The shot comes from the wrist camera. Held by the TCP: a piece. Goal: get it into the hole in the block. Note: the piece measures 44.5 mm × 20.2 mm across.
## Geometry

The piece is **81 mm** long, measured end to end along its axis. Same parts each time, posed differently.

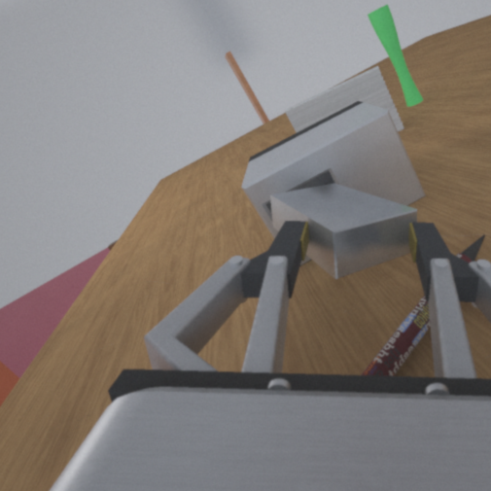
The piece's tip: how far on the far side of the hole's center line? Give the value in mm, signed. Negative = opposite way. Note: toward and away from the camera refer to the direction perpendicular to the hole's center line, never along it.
-5
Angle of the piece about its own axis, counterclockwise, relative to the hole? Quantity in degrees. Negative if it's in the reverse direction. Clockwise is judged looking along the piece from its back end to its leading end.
-25
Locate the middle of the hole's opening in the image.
(306, 202)
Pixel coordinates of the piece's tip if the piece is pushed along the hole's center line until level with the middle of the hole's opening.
(303, 196)

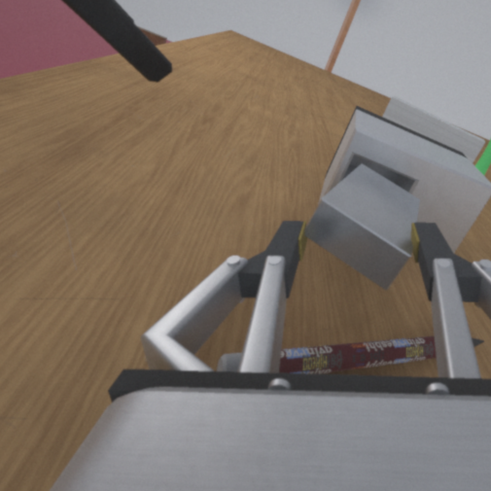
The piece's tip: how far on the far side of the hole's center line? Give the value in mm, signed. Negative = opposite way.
0
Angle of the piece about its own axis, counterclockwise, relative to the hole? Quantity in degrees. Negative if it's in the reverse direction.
-4
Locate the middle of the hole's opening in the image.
(377, 182)
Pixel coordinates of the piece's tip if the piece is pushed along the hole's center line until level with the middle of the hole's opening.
(381, 182)

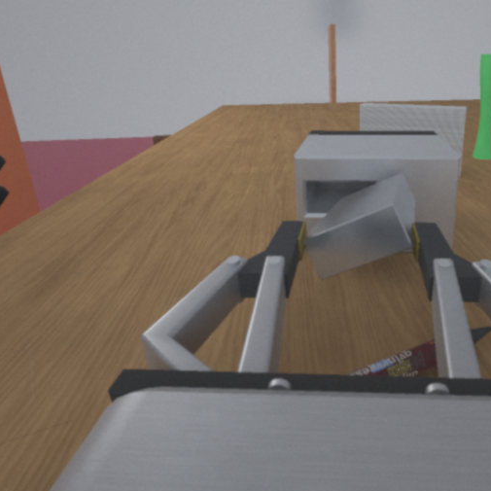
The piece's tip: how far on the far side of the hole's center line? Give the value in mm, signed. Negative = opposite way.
-2
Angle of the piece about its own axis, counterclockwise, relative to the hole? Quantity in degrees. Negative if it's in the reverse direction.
+26
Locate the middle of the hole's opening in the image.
(340, 199)
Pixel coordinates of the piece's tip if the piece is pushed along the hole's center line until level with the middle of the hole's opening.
(377, 196)
